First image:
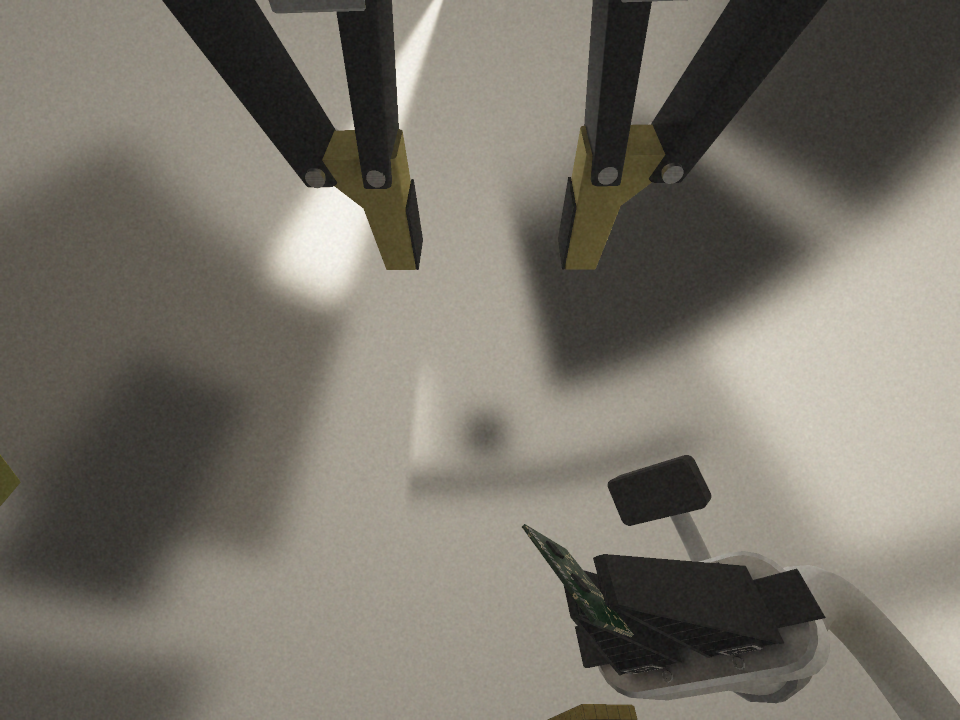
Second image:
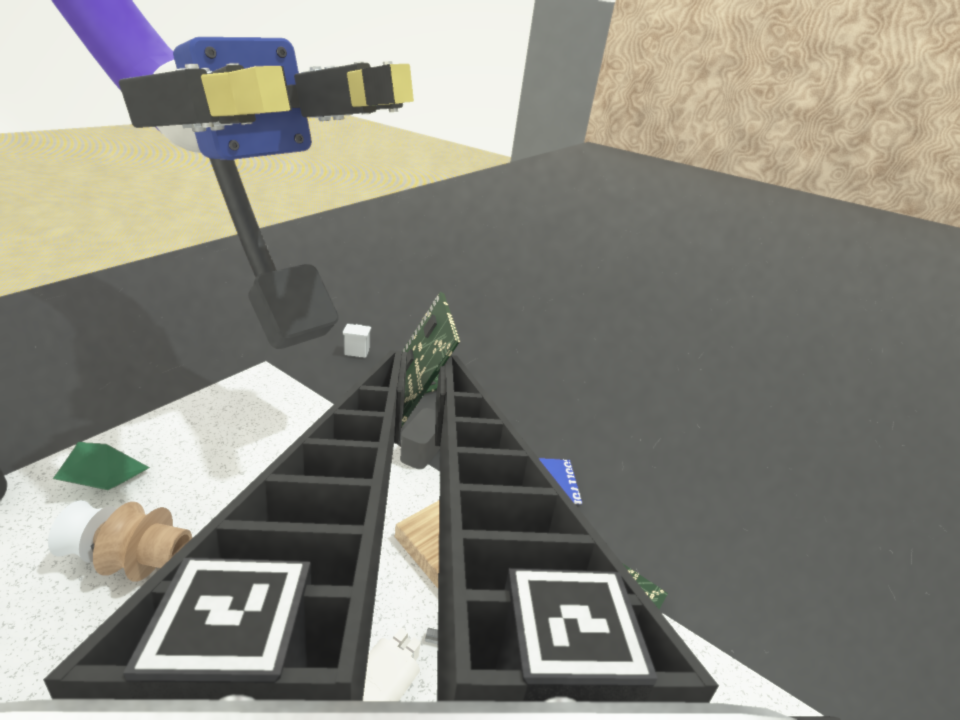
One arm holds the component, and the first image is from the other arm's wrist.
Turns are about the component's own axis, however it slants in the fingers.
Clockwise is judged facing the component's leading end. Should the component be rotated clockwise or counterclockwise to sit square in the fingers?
clockwise
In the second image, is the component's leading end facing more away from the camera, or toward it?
away
